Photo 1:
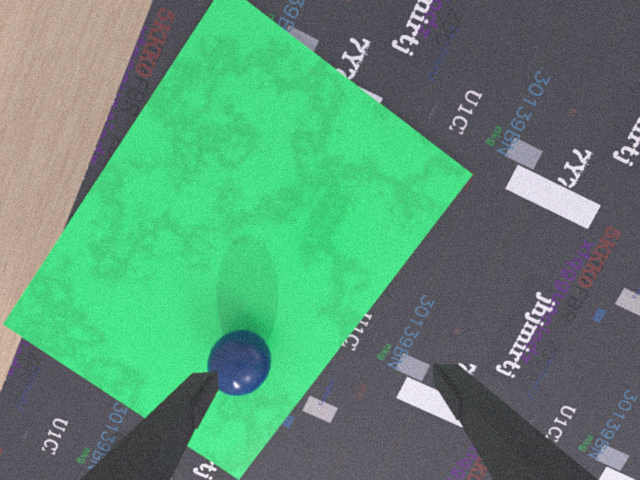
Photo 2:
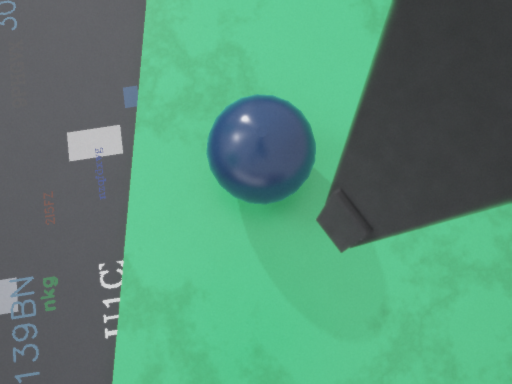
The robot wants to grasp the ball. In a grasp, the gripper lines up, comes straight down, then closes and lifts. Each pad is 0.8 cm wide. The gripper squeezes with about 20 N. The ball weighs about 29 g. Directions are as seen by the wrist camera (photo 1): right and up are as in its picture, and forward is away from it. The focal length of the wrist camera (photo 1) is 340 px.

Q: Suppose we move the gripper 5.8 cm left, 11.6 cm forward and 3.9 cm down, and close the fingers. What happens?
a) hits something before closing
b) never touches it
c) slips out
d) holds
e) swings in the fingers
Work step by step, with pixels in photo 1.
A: Open fingertips: [185, 367] and [296, 363]
Their height above the table: 2.7 cm
Way in: clear.
The fingers overlap it by 1.8 cm from their tips.
Width at the pads: 4.3 cm
Once gripped, the pads press on it about 10° from head-on.
Weight: about 29 g
Center of mass: [240, 361], 0.1 cm horizontally from the middle of where it's gripped
The pads can hold that.
Answer: d

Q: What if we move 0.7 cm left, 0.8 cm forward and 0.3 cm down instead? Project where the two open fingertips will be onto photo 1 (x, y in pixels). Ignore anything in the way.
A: [206, 380] and [407, 373]

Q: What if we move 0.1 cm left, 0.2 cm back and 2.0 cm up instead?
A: [213, 325] and [430, 318]
